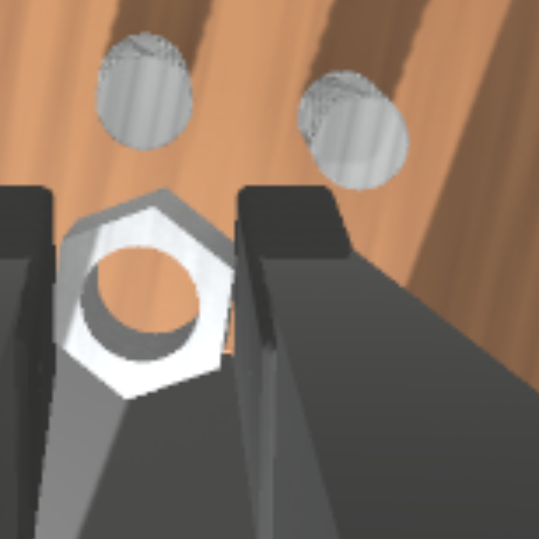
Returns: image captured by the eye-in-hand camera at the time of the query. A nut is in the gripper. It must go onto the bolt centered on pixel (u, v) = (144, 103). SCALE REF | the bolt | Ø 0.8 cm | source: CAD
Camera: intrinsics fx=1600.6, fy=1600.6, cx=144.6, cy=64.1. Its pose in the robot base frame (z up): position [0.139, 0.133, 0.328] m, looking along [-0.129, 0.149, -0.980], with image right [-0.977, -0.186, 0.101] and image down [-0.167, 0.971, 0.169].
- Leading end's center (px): (153, 278)
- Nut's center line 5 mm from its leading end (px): (143, 297)
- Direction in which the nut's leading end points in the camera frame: [0.15, -0.14, 0.98]

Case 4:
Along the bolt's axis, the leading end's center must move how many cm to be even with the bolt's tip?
Can't tell exactly when looking along the axis: probably 0 to 0.9 cm. A side view would help.
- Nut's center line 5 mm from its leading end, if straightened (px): (153, 297)
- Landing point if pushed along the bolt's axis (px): (152, 259)

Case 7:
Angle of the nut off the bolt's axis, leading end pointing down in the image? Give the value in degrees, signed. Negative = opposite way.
0

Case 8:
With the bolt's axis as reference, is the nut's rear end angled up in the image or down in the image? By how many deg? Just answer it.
0°

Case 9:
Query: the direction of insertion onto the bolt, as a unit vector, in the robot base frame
[-0.10, 0.00, -1.00]

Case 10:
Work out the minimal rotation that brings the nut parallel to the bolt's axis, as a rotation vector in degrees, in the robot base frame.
[1, -9, 0]

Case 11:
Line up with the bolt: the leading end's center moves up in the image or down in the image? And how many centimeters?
Up, 1.3 cm

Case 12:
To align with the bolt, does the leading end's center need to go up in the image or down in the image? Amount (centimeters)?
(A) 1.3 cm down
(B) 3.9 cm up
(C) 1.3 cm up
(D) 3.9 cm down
C

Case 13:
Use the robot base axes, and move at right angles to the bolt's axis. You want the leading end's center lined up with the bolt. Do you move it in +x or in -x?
+x

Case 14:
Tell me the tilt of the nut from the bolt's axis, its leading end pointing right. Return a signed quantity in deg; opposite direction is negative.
9

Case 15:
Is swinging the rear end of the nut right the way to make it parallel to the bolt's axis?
Yes

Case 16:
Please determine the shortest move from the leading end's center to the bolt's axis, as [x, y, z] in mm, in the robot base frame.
[3.0, -12.4, -0.3]

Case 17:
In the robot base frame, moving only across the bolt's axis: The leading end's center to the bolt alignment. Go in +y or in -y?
-y
